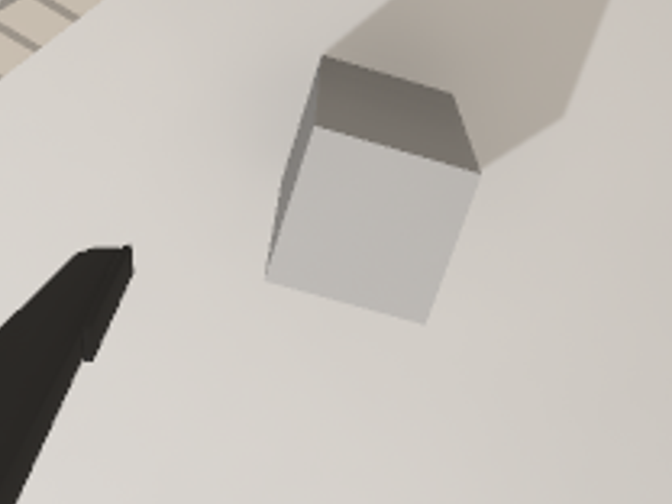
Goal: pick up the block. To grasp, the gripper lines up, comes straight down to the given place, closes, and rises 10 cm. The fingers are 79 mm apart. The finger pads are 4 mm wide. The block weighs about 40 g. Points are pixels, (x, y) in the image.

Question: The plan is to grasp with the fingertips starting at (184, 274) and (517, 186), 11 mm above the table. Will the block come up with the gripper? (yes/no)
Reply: no
